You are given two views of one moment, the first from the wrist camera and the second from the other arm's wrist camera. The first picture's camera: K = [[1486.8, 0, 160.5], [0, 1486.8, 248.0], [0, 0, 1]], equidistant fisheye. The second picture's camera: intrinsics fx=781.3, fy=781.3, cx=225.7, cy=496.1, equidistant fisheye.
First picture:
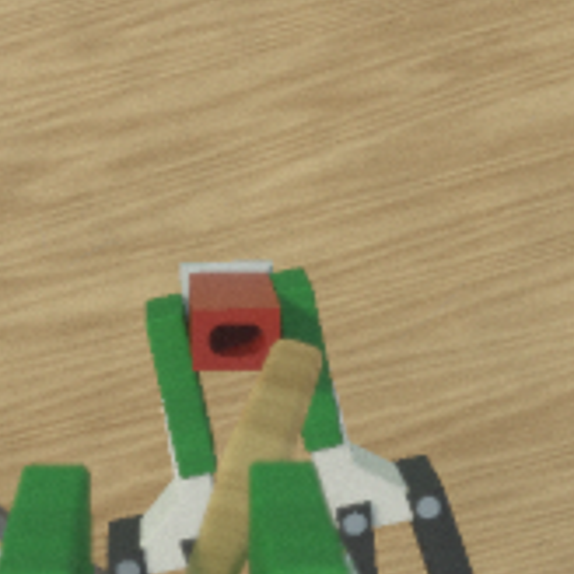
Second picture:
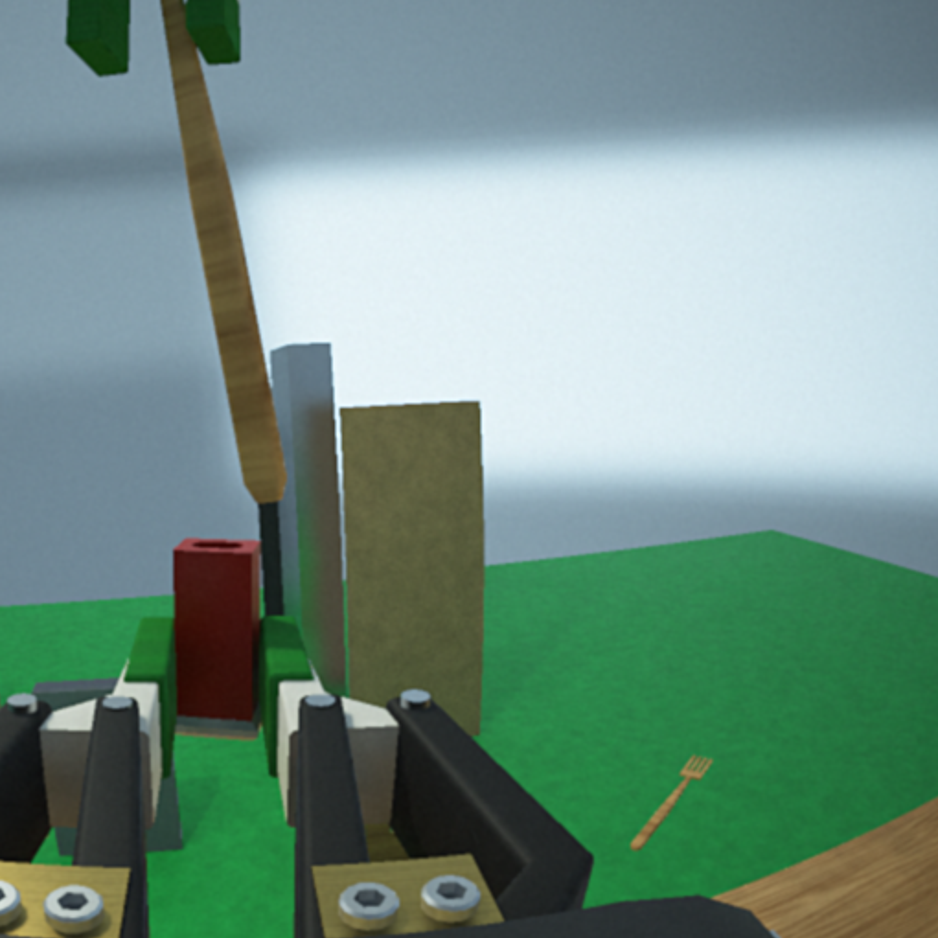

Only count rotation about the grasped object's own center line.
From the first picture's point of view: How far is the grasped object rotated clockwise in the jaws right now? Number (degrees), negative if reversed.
15
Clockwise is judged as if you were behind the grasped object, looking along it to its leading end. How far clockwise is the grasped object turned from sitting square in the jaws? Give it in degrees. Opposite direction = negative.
15
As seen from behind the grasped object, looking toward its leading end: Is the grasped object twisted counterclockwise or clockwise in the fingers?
clockwise
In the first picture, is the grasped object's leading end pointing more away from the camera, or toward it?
away
